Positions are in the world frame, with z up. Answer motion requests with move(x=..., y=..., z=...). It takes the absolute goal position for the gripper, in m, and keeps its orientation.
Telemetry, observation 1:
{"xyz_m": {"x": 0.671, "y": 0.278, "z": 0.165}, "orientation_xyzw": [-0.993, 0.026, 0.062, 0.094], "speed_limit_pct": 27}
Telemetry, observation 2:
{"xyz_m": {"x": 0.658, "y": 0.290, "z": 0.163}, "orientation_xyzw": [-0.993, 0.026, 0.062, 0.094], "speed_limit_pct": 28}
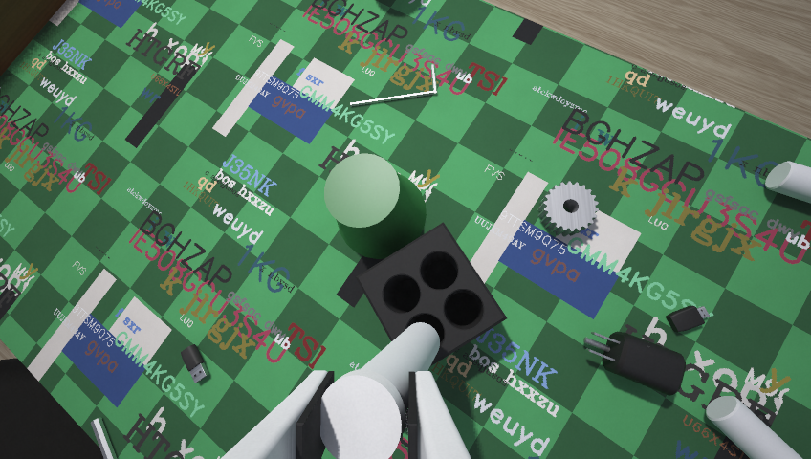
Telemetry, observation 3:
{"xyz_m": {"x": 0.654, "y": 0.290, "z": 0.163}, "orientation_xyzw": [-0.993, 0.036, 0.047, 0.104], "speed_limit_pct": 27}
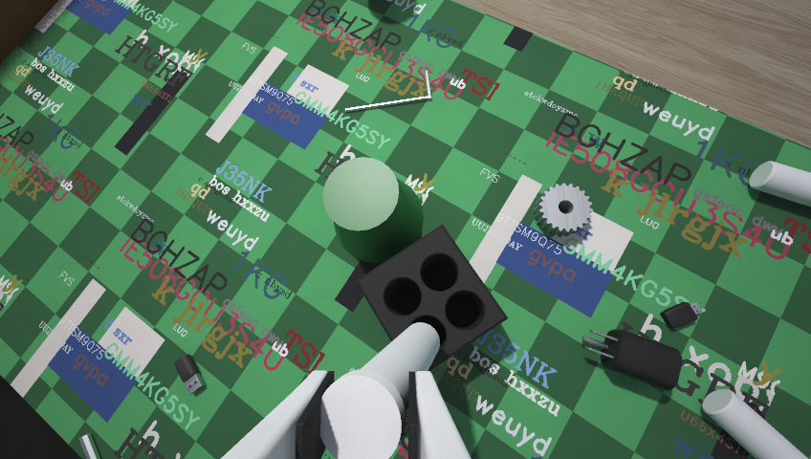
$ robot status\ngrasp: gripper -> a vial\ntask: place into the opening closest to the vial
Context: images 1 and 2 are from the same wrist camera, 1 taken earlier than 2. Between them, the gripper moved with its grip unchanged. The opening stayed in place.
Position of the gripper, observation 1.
{"x": 0.671, "y": 0.278, "z": 0.165}

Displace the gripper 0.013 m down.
move(x=0.654, y=0.290, z=0.150)
